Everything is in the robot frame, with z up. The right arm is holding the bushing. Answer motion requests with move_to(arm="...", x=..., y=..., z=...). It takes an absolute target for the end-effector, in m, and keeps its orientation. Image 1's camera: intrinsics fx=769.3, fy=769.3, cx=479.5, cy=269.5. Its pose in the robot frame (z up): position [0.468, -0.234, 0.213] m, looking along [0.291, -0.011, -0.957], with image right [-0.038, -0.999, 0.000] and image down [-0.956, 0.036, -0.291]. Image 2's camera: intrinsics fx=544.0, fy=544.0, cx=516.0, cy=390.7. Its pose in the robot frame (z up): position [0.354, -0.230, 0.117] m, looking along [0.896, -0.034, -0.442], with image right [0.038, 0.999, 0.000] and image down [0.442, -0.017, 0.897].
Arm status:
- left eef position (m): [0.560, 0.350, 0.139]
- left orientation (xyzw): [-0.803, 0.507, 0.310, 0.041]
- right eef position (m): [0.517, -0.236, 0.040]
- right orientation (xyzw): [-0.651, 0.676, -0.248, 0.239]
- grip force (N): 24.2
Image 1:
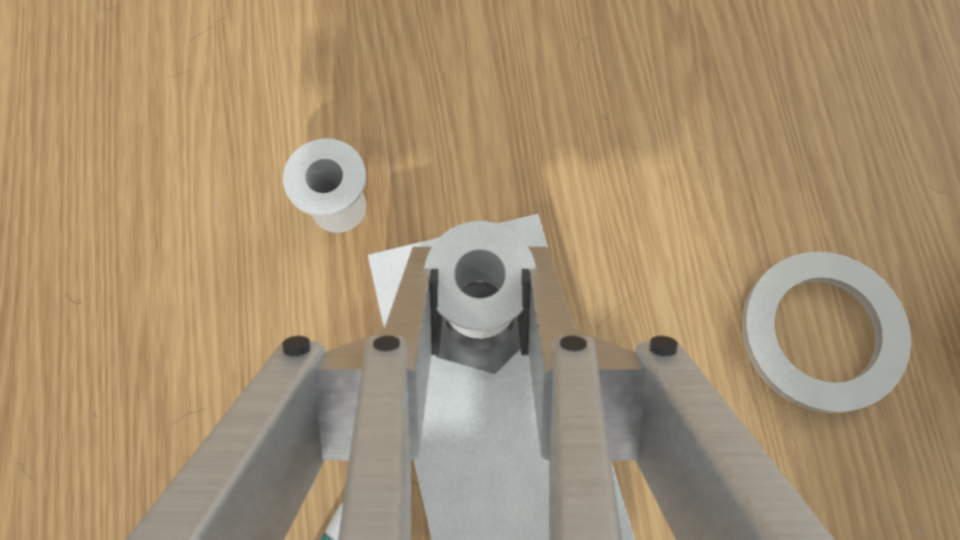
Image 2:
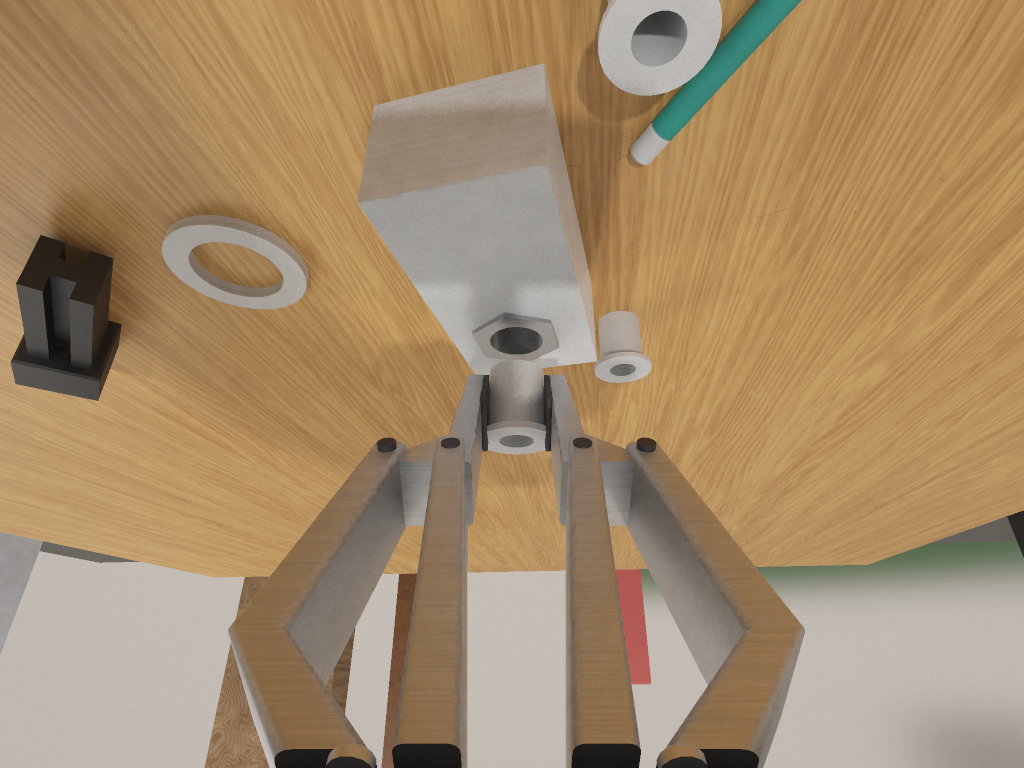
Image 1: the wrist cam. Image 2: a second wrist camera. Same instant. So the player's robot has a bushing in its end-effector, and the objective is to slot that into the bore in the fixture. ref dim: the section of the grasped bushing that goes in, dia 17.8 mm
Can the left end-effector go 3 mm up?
move_to(arm="left", x=0.560, y=0.350, z=0.142)
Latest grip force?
24.2 N
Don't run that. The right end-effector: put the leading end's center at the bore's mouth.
move_to(arm="right", x=0.517, y=-0.236, z=0.028)
